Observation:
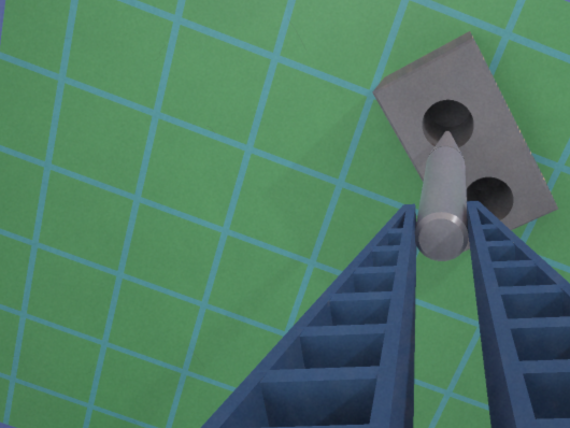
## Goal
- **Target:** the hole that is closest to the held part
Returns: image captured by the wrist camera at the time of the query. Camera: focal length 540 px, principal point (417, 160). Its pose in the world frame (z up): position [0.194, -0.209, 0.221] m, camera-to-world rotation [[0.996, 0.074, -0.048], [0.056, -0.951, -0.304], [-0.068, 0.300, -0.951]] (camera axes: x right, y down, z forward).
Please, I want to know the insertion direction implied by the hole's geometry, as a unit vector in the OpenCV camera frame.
[0.07, -0.30, 0.95]
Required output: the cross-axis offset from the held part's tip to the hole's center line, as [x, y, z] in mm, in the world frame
[-0.1, 2.9, 0.0]
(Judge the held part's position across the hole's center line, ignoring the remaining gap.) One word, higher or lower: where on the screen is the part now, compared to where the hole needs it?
lower
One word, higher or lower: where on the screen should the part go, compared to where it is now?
higher
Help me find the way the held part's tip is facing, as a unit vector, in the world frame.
[0.00, 0.00, -1.00]
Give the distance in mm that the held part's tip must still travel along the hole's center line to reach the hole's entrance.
Unclear when looking along the axis: probably 0 to 8 mm. A look from the side would settle it.
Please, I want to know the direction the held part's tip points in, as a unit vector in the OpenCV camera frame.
[0.07, -0.30, 0.95]
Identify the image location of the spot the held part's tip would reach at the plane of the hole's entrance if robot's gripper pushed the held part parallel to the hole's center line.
(447, 133)
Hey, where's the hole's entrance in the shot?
(447, 125)
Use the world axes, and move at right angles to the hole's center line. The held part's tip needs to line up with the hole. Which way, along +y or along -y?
+y
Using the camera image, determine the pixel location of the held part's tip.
(447, 134)
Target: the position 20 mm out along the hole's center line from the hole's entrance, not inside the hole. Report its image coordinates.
(447, 140)
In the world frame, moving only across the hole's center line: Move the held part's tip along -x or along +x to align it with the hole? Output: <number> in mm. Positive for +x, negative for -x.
-0.1
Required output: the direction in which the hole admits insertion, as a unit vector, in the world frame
[0.00, 0.00, -1.00]
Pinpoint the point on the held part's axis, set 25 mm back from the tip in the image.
(446, 154)
